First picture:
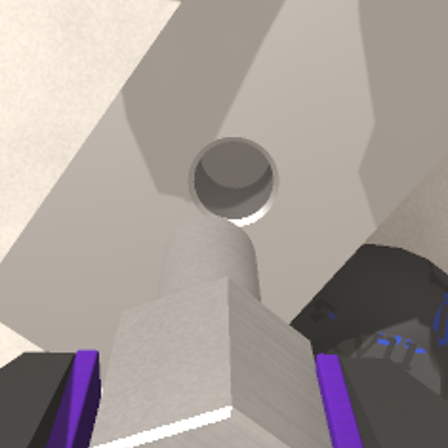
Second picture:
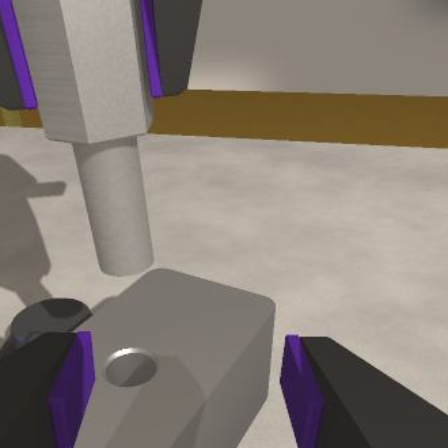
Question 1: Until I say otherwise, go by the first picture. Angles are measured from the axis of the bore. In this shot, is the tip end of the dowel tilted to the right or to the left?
It's tilted to the left.

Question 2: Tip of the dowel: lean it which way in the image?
Right

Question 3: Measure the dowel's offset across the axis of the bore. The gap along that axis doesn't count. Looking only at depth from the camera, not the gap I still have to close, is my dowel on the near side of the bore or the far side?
It's on the far side.

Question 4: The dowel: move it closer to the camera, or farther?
Closer

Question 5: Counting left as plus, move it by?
-2 mm

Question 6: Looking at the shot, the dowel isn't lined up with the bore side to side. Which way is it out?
Left
